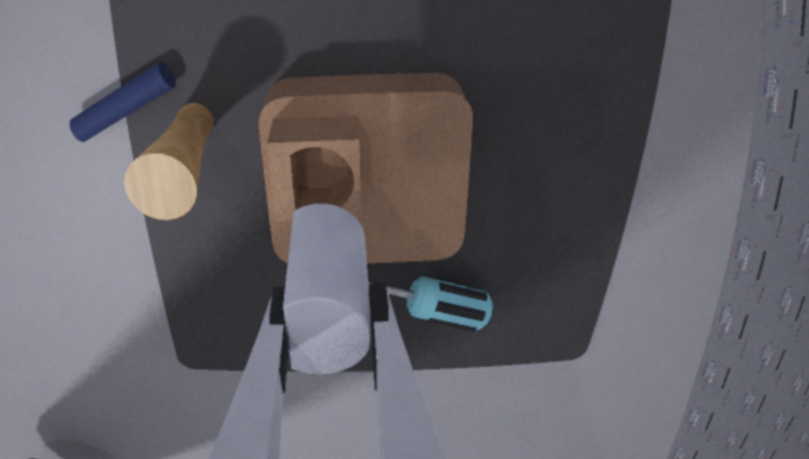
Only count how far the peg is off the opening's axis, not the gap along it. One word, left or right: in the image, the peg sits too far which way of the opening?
right
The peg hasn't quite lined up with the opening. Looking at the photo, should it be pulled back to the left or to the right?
It should be pulled back to the left.
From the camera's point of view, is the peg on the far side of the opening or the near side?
The near side
